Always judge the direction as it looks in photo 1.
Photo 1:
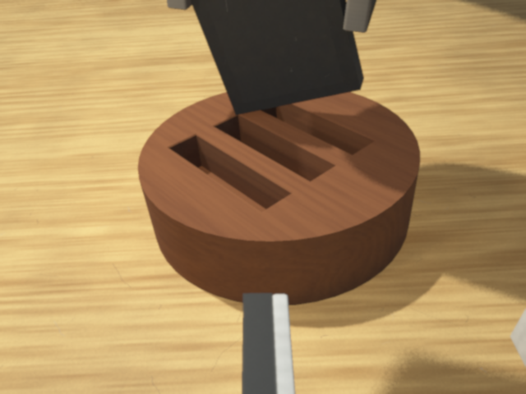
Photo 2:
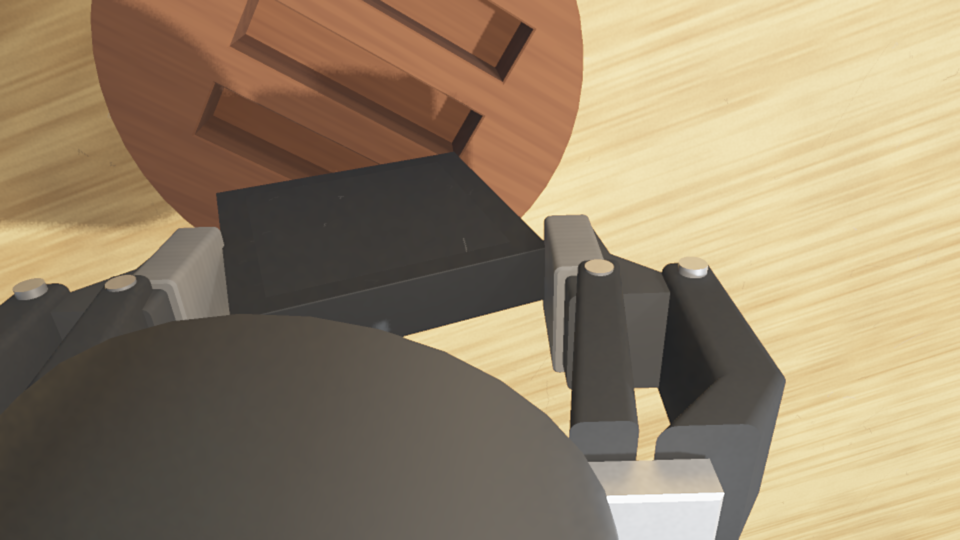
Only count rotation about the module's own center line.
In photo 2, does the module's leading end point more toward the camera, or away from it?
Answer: Away

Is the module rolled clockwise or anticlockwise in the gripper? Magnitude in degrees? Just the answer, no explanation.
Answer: Clockwise, 0.6°
